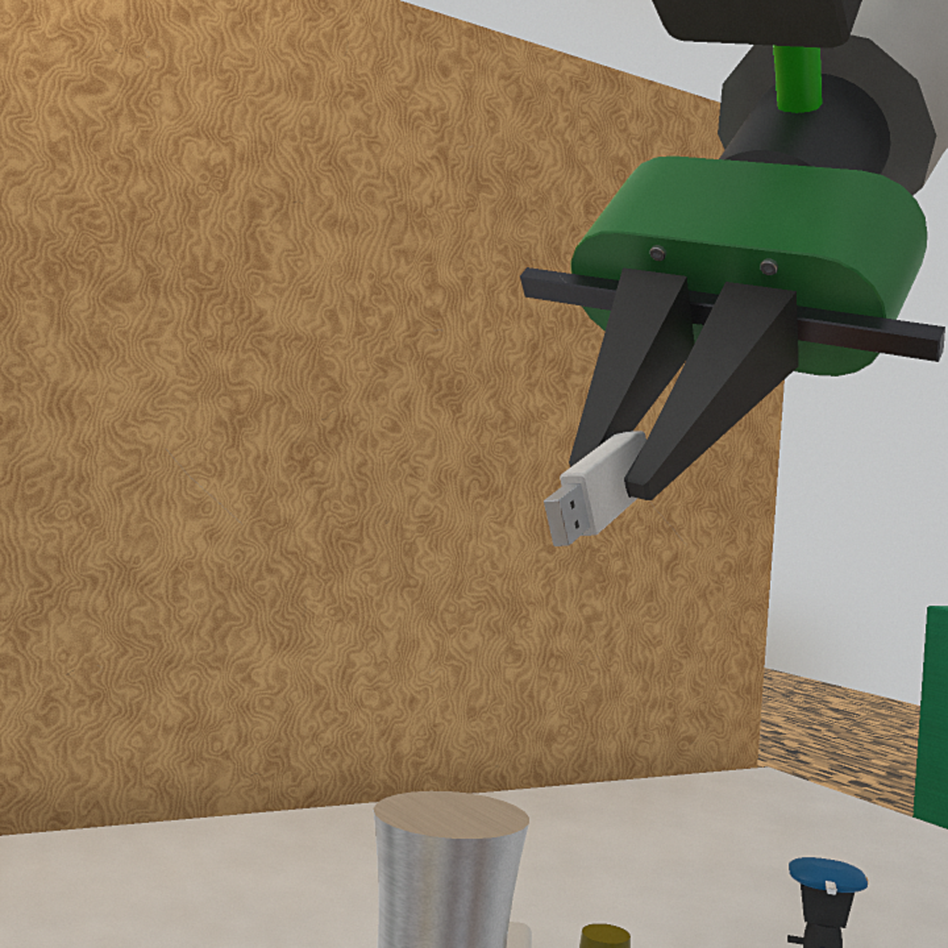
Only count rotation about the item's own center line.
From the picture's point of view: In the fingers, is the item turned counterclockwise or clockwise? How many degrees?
counterclockwise, 15.3°
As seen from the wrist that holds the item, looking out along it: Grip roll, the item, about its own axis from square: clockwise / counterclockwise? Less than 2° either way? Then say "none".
clockwise
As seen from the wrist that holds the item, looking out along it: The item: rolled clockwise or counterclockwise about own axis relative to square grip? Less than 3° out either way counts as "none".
clockwise
